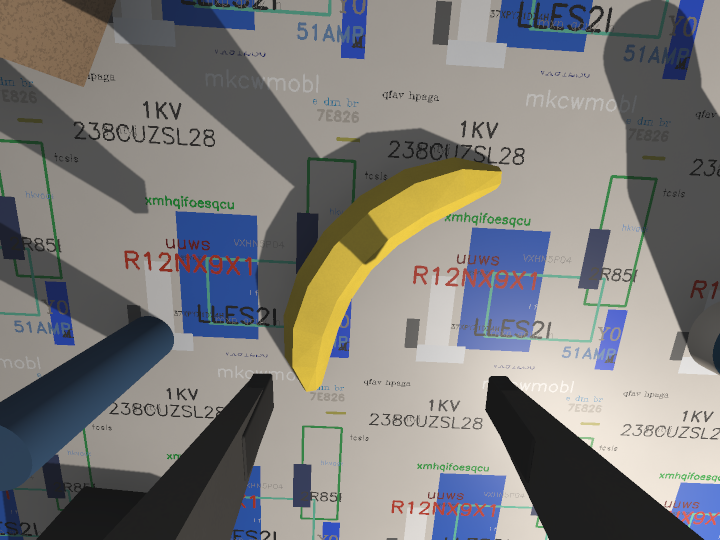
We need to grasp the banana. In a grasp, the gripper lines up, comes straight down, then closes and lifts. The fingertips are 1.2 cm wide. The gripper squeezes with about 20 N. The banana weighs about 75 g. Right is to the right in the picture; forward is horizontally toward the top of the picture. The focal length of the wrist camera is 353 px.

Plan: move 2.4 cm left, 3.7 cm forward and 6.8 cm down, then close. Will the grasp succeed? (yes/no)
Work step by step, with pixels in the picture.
Open fingertips: (253, 255) and (400, 258)
Their height above the table: 0.6 cm
Way in: clear.
The fingers overlap it by 2.1 cm from their tips.
Width at the pads: 4.3 cm
Once gripped, the pads press on it about 5° from head-on.
Weight: about 75 g
Center of mass: (360, 261), 0.6 cm horizontally from the middle of where it's gripped
The pads can hold that.
Answer: yes

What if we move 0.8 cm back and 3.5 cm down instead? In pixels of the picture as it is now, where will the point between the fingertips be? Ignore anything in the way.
(375, 365)

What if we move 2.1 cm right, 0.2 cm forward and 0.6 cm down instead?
(433, 379)

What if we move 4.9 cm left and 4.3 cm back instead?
(253, 490)

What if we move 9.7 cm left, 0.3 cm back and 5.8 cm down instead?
(187, 335)

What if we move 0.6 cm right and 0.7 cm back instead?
(395, 409)

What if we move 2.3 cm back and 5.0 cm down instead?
(373, 377)
